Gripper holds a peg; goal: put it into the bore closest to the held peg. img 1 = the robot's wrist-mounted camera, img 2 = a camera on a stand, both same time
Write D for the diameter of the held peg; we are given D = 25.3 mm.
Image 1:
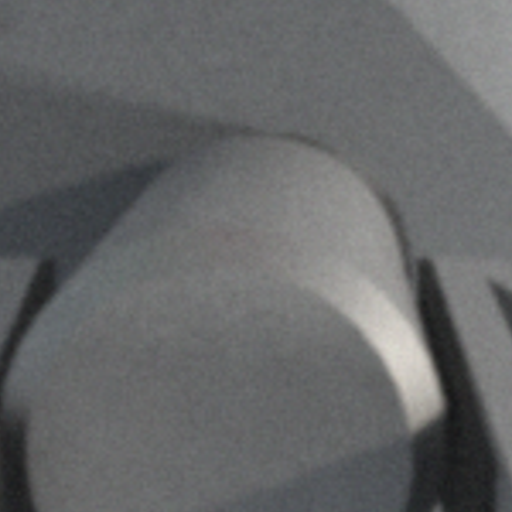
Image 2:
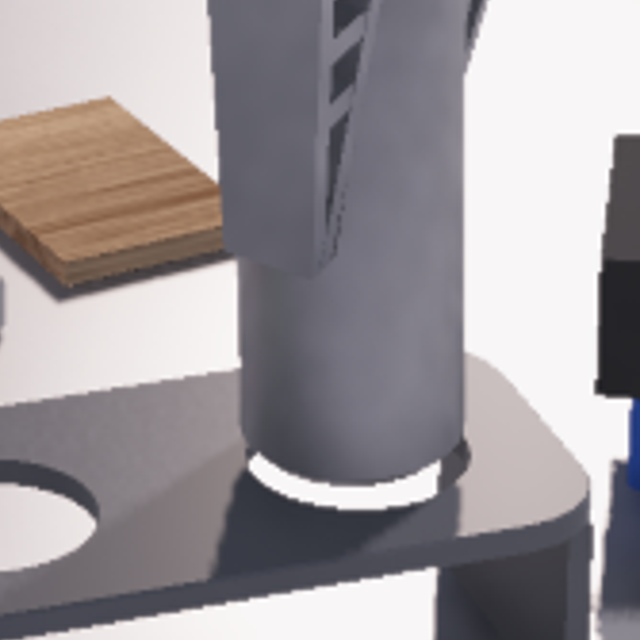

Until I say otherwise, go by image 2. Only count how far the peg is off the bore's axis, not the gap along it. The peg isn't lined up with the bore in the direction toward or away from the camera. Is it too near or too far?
Too near
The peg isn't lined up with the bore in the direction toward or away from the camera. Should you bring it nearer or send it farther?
Farther
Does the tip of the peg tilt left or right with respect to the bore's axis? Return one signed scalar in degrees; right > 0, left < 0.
+1
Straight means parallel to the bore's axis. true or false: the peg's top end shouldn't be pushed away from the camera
false
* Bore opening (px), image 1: [272, 274]
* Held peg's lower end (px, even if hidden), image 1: [258, 276]
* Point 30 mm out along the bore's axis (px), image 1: [276, 338]
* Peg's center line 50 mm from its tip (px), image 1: [230, 404]
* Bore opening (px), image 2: [358, 452]
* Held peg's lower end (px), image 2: [352, 438]
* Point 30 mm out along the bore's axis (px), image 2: [360, 215]
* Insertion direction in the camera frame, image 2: [0.04, 0.90, 0.43]
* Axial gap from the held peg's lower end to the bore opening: 2 mm
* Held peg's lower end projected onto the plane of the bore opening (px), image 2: [352, 457]
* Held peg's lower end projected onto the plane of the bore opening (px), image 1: [258, 271]
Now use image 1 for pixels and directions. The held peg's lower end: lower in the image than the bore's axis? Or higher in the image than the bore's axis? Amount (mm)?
0 mm
